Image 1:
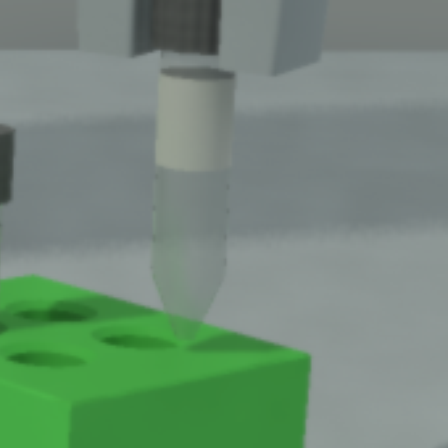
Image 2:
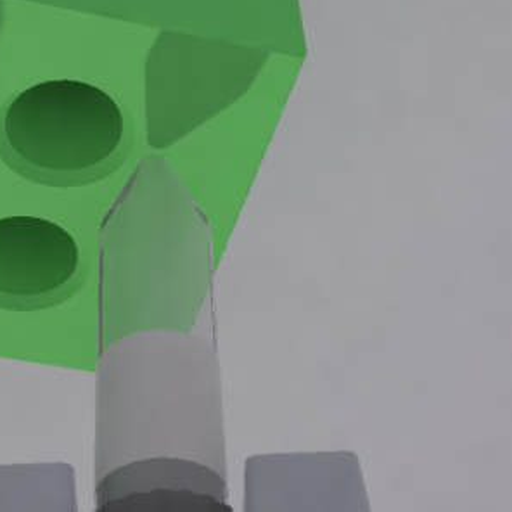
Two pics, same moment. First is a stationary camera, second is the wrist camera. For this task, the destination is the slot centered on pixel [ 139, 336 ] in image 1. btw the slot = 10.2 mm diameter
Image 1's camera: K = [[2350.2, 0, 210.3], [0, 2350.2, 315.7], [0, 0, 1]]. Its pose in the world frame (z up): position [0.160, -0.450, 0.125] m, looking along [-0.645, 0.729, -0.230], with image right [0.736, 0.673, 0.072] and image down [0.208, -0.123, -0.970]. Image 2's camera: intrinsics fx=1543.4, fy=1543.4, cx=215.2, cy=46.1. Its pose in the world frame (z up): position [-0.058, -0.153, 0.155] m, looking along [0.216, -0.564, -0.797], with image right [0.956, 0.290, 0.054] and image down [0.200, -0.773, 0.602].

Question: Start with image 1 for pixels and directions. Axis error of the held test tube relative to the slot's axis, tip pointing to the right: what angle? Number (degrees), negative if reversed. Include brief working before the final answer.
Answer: Tip at (185, 337)
30 mm back along its center line: (196, 101)
If it were straight, that would be at (202, 100)
The difference has a component of 5.9 px to the left
At about 8.19 px/mm, that's 5.9 / 8.19 = 0.7 mm
Its rear end leans asin(0.7 / 30) = 1° that way, so its tip points to the right
Answer: 1
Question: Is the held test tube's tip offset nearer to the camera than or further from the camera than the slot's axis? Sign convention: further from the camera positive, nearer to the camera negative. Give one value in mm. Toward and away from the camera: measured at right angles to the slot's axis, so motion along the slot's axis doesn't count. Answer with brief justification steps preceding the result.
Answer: Image 1: tip at (185, 337), slot at (139, 336)
Image 2: tip at (153, 164), slot at (63, 134)
Let g be the gap along the axis, d the offset away from image 1's camera, and s the offset to the right in image 1
s ≈ 5.8 mm
In image 1 it looks 0.3 mm out along the axis: 0.97 g + 0.24 d = 0.3
In image 2 it looks 2.4 mm out along the axis: 0.65 g - 0.66 d - 0.39 s = 2.4
Solving: g = 1.7 mm, d = -5.4 mm
Answer: -5.4
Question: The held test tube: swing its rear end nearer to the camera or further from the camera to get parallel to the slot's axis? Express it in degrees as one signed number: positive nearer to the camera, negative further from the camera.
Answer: -2
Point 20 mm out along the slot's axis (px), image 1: (149, 182)
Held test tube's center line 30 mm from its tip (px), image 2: (160, 456)
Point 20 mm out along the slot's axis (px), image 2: (57, 304)
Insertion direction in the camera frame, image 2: [-0.05, -0.60, 0.80]
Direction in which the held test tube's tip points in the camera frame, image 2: [-0.05, -0.64, 0.77]
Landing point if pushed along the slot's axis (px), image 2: (152, 151)
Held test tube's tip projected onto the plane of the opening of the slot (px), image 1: (184, 350)
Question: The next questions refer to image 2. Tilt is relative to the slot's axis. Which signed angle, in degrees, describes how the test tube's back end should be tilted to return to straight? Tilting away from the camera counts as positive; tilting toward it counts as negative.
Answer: -3°
